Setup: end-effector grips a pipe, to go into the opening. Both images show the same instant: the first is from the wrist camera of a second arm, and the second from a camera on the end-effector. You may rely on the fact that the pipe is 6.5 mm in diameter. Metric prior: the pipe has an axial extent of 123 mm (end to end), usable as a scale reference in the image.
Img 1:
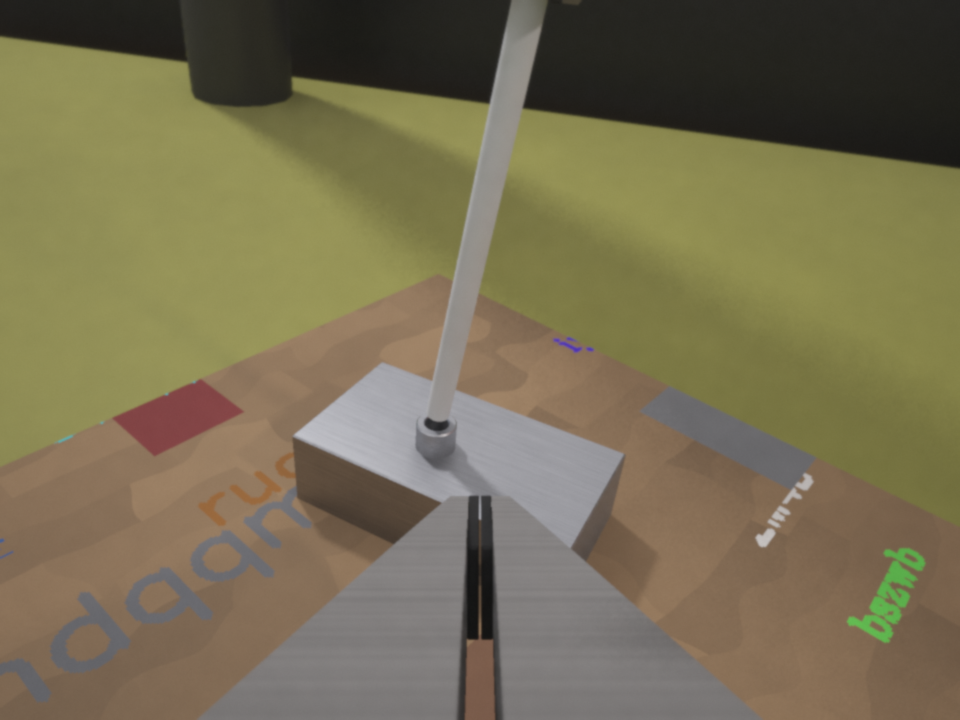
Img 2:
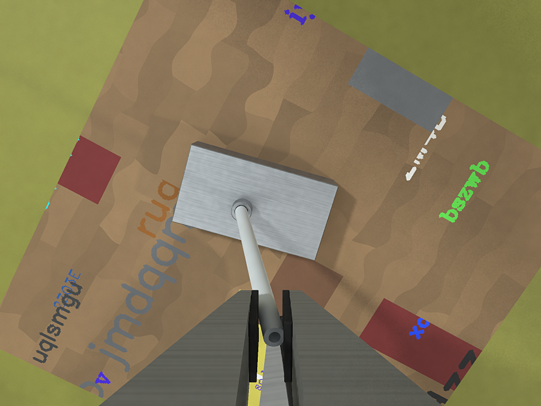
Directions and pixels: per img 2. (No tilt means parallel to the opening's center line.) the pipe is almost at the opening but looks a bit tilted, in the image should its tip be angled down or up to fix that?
its tip should be angled down.
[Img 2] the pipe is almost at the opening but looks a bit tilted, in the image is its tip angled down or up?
its tip is angled up.
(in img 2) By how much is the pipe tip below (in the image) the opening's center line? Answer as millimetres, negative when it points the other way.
-1
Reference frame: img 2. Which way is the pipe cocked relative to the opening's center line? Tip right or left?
Left
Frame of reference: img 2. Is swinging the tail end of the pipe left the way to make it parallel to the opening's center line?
Yes
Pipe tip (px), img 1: [437, 413]
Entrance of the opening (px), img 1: [436, 422]
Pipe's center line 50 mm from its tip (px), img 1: [471, 262]
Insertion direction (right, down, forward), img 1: [-0.08, 0.83, 0.55]
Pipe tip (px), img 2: [241, 211]
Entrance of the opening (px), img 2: [241, 211]
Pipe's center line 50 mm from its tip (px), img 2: [250, 245]
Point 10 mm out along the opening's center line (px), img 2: [240, 215]
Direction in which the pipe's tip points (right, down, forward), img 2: [-0.14, -0.28, 0.95]
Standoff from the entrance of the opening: 3 mm
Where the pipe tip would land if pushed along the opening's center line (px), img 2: [241, 210]
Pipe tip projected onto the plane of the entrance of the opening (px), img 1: [437, 421]
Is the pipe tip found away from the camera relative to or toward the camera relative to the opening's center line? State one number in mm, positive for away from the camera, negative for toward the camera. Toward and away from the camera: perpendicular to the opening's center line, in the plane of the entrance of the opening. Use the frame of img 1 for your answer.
+1
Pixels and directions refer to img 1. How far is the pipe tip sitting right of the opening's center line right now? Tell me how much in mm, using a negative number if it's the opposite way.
0
